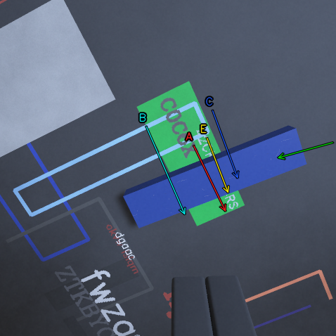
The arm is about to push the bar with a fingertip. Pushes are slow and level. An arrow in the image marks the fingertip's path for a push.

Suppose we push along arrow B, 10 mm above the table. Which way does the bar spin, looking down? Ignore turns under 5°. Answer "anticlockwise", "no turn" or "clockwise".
anticlockwise
